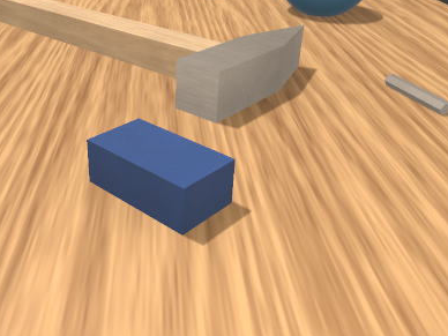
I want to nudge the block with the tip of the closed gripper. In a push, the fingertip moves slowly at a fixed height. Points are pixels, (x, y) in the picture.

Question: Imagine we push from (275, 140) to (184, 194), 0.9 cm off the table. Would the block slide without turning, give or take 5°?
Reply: No.
